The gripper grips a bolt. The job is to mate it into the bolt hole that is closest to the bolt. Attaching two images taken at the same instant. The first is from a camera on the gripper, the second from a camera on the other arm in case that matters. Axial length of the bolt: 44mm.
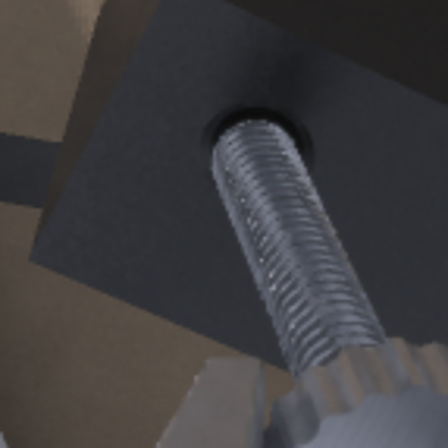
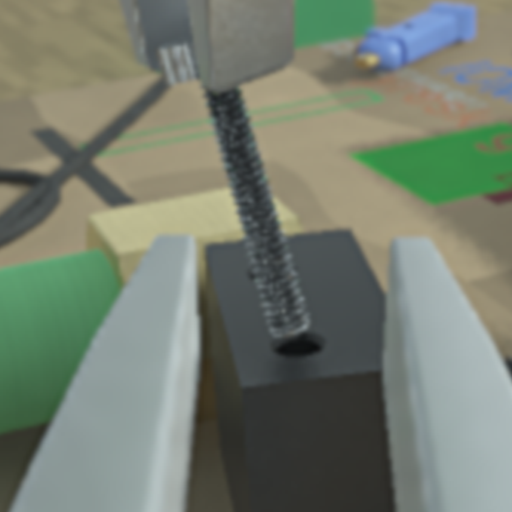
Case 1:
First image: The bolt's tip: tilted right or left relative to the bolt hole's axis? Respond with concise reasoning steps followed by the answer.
Tip at (252, 157)
30 mm back along its center line: (347, 374)
If it were straight, that would be at (217, 419)
The difference has a component of 121.9 px right
At about 17.54 px/mm, that's 121.9 / 17.54 = 6.9 mm
Its back end leans asin(6.9 / 30) = 13° that way, so its tip points left
=> Left
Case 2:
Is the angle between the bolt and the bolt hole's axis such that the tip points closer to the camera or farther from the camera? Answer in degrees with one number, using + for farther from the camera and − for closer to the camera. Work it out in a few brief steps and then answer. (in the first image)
Tip at (252, 157)
30 mm back along its center line: (347, 374)
If it were straight, that would be at (217, 419)
The difference has a component of 50.6 px closer to the camera
At about 14.26 px/mm, that's 50.6 / 14.26 = 3.5 mm
Its back end leans asin(3.5 / 30) = 7° that way, so its tip points farther from the camera
=> 7
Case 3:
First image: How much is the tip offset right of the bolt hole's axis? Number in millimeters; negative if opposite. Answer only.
-0.3
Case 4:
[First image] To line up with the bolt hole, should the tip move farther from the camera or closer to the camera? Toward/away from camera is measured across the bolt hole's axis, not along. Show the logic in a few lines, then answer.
The first image: tip at (252, 157), bolt hole at (256, 153)
The second image: tip at (290, 330), bolt hole at (298, 344)
Let g be the gap along the axis, d the offset away from the first image's camera, and s the offset to the right in the first image
s ≈ -0.3 mm
In the first image it looks 0.3 mm out along the axis: 0.5 g + 0.87 d = 0.3
In the second image it looks 2.0 mm out along the axis: 0.9 g + 0.2 d + 0.4 s = 2.0
Solving: g = 2.6 mm, d = -1.2 mm
=> Farther
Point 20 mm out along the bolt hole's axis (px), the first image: (235, 313)
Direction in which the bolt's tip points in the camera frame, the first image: [-0.24, -0.46, 0.86]
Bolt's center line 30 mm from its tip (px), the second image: (233, 130)
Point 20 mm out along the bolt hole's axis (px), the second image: (290, 214)
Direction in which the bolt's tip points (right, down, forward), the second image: [0.26, 0.95, 0.19]
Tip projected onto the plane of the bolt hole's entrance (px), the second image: (291, 347)
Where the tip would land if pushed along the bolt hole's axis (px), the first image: (255, 138)
